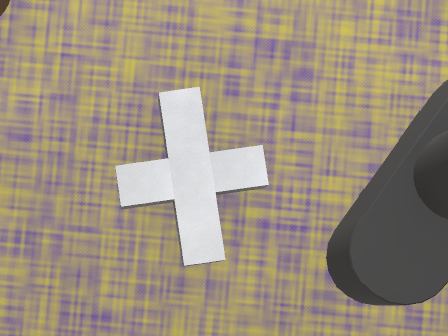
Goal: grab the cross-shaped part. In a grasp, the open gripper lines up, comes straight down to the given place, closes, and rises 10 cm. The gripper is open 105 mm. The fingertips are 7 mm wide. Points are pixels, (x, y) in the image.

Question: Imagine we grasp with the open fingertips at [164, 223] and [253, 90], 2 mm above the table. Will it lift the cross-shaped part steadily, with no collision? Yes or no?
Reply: Yes
